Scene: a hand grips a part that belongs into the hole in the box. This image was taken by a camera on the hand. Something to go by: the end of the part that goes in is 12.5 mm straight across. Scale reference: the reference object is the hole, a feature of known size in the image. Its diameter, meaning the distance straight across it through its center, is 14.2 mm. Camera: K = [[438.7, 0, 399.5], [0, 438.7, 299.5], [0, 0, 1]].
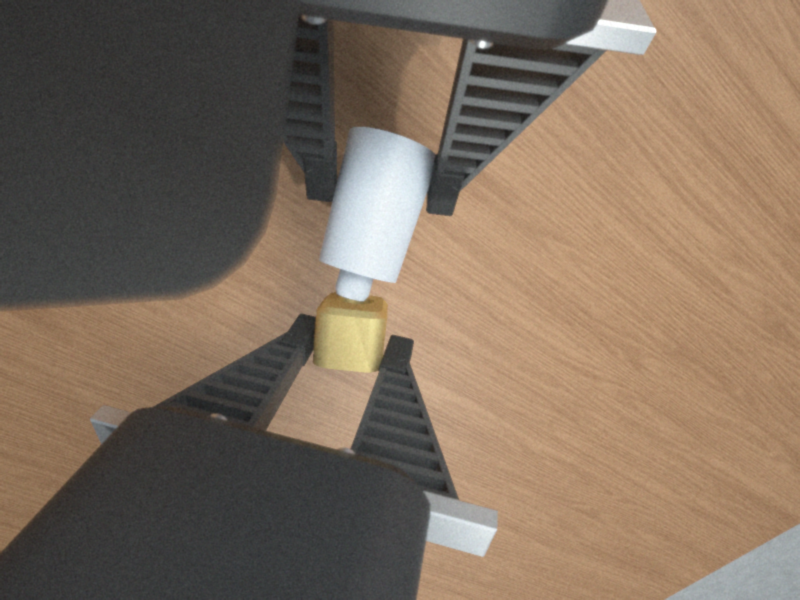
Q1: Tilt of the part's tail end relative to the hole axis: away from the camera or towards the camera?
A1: Away
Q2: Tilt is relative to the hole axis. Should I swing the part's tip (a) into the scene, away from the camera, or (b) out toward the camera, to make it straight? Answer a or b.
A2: a
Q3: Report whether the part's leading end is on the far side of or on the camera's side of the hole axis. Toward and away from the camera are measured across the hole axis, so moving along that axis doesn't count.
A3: Camera's side
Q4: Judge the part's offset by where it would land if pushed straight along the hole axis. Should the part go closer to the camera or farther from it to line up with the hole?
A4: Farther
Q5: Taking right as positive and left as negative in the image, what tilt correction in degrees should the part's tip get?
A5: 11°
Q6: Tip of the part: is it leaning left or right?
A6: Left.
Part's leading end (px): (350,296)
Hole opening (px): (355,299)
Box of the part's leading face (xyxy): [336, 292, 364, 301]
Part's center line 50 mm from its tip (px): (389,160)
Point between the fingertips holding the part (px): (381,198)
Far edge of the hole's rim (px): (355,295)
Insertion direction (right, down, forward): [-0.11, 0.97, 0.20]
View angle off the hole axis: 78°
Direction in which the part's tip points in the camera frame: [-0.29, 0.95, 0.10]
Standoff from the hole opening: 3.7 mm
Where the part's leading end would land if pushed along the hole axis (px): (349,306)
